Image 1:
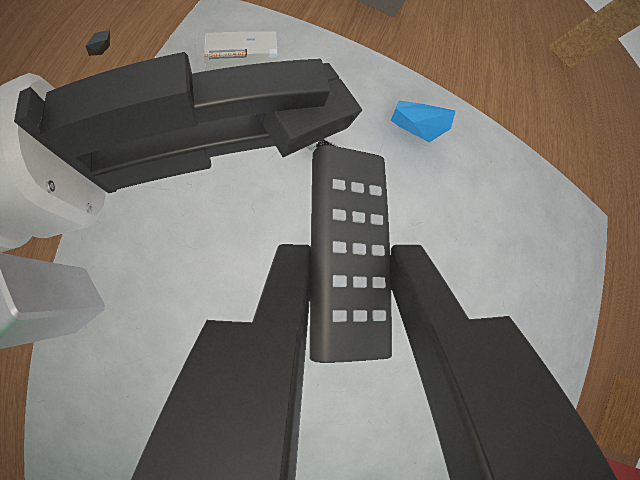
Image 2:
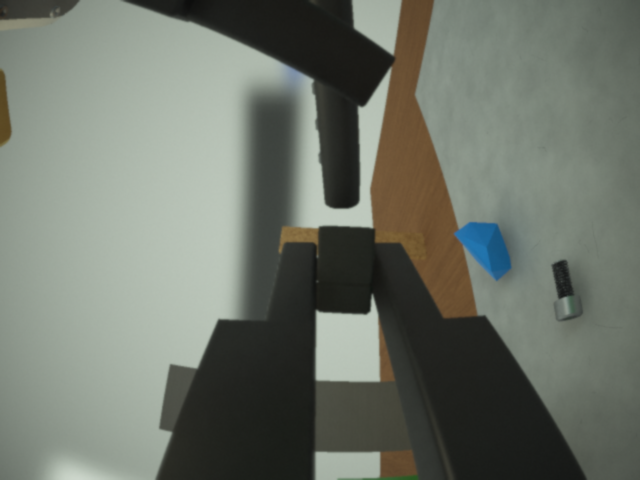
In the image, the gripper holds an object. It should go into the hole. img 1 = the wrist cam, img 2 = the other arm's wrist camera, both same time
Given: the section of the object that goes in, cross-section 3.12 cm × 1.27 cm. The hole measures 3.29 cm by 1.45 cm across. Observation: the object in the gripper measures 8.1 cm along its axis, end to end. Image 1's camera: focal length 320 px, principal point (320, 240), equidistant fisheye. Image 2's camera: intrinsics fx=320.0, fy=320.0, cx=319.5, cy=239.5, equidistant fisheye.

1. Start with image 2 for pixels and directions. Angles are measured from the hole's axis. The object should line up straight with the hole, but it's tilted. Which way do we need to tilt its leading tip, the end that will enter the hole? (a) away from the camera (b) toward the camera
b

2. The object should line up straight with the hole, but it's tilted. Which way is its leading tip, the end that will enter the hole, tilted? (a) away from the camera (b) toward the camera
a

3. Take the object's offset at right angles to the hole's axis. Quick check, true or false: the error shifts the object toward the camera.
False

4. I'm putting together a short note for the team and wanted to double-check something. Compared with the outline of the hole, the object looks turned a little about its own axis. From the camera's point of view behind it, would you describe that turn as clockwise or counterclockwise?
Clockwise

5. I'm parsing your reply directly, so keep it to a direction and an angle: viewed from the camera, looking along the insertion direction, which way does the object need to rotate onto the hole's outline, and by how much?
counterclockwise 3°

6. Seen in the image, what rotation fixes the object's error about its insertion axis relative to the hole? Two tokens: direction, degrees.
anticlockwise 3

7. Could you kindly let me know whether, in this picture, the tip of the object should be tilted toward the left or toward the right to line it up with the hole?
The tip should be tilted toward the left.

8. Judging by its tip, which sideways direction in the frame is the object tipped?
Right

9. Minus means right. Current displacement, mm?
1.8 mm

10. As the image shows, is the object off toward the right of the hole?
No

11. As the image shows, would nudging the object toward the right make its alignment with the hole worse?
No

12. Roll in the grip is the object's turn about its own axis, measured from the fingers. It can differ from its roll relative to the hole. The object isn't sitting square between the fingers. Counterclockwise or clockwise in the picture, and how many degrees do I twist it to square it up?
Counterclockwise, 20°

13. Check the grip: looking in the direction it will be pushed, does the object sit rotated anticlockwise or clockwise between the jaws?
It sits rotated clockwise between the jaws.

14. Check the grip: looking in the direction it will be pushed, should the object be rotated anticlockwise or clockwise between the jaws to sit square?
It should be rotated anticlockwise between the jaws.
